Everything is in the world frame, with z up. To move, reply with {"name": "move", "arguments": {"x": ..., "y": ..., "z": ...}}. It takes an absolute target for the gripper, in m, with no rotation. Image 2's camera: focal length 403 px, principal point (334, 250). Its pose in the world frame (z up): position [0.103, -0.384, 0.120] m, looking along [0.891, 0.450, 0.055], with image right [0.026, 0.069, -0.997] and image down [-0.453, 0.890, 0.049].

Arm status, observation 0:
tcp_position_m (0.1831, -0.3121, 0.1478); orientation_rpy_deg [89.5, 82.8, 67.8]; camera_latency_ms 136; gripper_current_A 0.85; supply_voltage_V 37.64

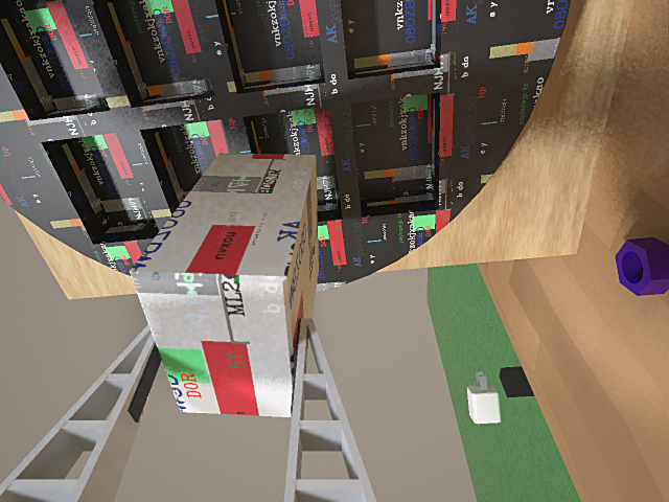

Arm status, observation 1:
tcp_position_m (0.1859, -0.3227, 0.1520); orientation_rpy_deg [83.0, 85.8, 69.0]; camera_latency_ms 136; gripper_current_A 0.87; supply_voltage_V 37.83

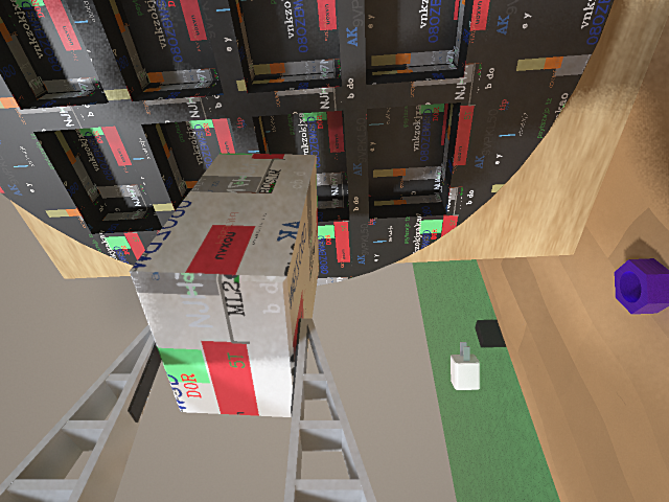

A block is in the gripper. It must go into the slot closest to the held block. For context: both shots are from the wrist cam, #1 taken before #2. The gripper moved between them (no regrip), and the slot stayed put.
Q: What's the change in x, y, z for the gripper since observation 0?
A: (0.0028, -0.0106, 0.0042)

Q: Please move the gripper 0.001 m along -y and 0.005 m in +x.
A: {"name": "move", "arguments": {"x": 0.1909, "y": -0.3237, "z": 0.1520}}
